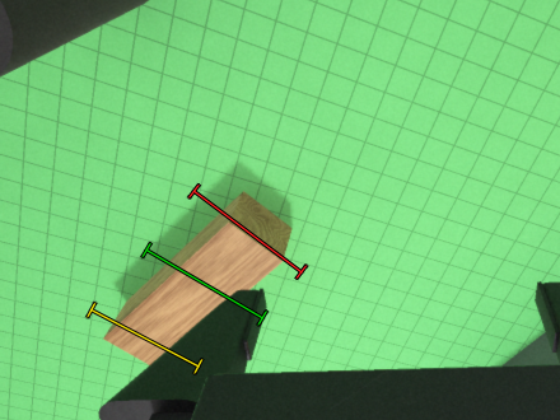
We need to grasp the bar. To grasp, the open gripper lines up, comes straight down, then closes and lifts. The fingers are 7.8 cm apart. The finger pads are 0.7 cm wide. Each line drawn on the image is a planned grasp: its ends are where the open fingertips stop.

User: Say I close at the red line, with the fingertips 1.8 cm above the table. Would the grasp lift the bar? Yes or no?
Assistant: Yes
